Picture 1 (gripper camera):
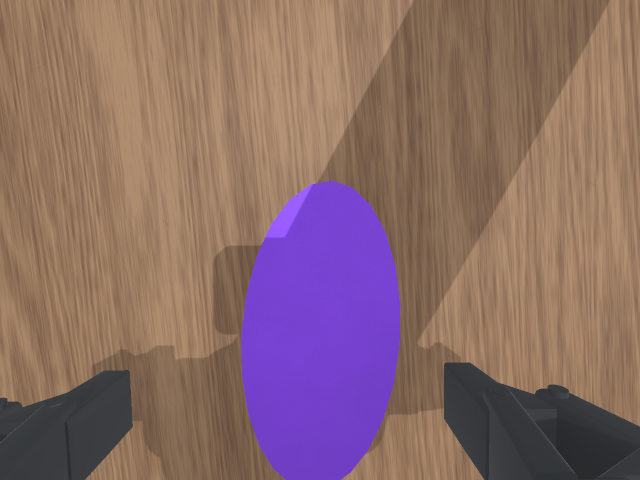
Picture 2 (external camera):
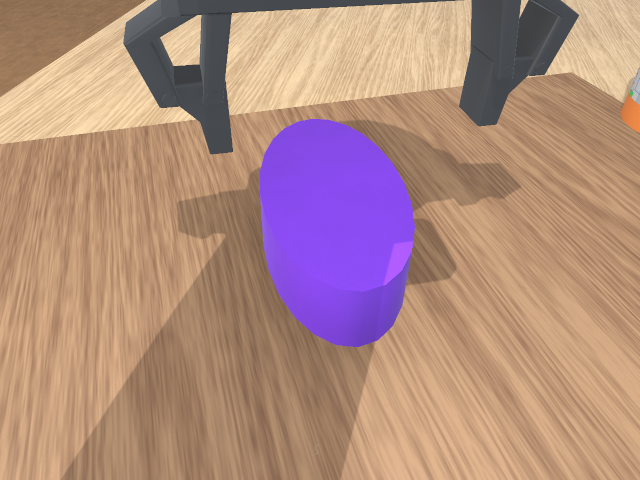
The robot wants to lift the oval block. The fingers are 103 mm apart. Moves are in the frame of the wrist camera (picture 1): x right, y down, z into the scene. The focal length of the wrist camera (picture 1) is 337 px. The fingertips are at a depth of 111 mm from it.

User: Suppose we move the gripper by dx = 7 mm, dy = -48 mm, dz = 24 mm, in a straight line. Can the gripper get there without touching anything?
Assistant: Yes

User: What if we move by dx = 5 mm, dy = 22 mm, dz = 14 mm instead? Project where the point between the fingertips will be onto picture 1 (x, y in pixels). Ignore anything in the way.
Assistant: [304, 436]

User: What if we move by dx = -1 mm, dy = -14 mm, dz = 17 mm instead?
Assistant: [289, 338]
